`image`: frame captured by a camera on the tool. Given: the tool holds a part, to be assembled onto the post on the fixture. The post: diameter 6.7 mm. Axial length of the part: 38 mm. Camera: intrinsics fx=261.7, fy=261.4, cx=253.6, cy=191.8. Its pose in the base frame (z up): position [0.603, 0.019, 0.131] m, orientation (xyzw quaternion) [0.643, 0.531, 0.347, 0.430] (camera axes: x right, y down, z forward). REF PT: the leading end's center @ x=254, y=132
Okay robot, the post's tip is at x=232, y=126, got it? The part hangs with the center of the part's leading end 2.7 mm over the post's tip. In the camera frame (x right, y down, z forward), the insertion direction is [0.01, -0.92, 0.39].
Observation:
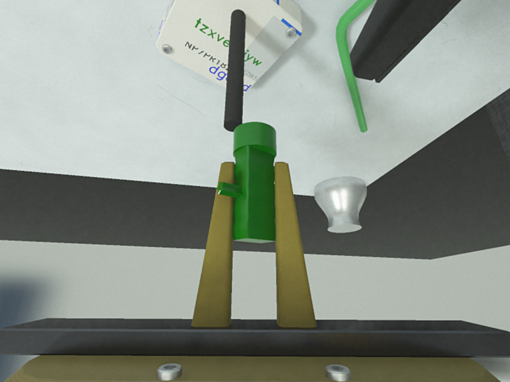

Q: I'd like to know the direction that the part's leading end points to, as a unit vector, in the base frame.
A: [-0.10, 0.02, -0.99]
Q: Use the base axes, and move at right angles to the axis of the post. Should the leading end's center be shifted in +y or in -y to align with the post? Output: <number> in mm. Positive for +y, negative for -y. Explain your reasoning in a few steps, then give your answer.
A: Move right ≈ -7.8 mm, along [0.25, 0.97, 0.00]
Move away from the camera ≈ 0.5 mm, along [0.97, -0.25, 0.00]
y: -7.8 × 0.97 + 0.5 × -0.25 = -7.7 mm
Final answer: -7.7
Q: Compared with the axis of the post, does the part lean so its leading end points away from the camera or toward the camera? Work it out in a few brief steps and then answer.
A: Leading end at x=254, y=132
30 mm back along its center line: x=254, y=216
If it were straight, that would be at x=254, y=213
The difference has a component of 3.0 px away from the camera
At about 1.0 px/mm, that's 3.0 / 1.0 = 3.0 mm
Its tail end leans asin(3.0 / 30) = 6° that way, so its leading end points toward the camera
Final answer: toward
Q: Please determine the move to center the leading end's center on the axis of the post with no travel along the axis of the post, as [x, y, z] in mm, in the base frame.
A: [-1.5, -7.7, 0.0]
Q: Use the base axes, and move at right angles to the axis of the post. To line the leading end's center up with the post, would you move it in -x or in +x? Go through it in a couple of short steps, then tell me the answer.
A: Move right ≈ -7.8 mm, along [0.25, 0.97, 0.00]
Move away from the camera ≈ 0.5 mm, along [0.97, -0.25, 0.00]
x: -7.8 × 0.25 + 0.5 × 0.97 = -1.5 mm
Final answer: -x
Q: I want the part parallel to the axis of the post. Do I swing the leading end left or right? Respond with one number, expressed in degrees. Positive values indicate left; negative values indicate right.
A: -1
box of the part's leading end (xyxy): [233, 121, 276, 142]
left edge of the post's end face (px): x=223, y=126
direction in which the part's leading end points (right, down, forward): [0.00, -0.96, 0.29]
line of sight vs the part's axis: 60 degrees
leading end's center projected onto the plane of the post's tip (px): x=254, y=126
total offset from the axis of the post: 7.8 mm
